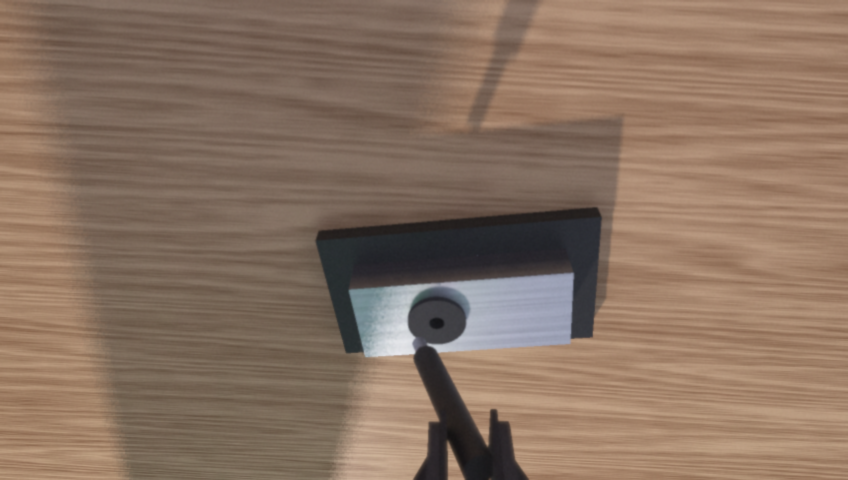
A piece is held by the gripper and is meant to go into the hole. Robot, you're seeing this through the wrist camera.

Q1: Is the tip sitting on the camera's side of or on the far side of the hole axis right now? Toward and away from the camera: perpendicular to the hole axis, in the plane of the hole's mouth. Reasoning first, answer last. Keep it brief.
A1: Tip at (418, 342), hole at (436, 323)
Gap along the axis ≈ 6.2 mm
Pushed straight in, it lands at (419, 328)
Its miss has a component of 5.9 px away from the camera
Scale that way ≈ 2.36 px/mm
Offset = 5.9 / 2.36 = 2.5 mm
So: far side

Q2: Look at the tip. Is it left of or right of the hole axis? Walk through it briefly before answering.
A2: Tip at (418, 342), hole at (436, 323)
Gap along the axis ≈ 6.2 mm
Pushed straight in, it lands at (419, 328)
Its miss has a component of 17.2 px left
Scale that way ≈ 3.19 px/mm
Offset = 17.2 / 3.19 = 5.4 mm
So: left

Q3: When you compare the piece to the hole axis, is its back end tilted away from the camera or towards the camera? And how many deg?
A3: towards, 16°

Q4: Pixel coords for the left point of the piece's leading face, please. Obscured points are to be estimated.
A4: (411, 343)

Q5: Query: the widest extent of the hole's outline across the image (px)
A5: 16 px

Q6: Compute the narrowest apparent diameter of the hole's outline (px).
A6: 12 px

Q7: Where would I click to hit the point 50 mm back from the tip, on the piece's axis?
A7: (469, 448)

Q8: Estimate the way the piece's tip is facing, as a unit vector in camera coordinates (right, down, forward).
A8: [-0.23, -0.31, 0.92]

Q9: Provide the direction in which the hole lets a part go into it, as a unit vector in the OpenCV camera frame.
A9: [0.03, -0.57, 0.82]

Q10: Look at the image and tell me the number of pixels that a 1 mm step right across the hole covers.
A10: 3.2

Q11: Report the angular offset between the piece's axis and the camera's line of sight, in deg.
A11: 31°

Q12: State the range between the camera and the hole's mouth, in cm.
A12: 17.6 cm
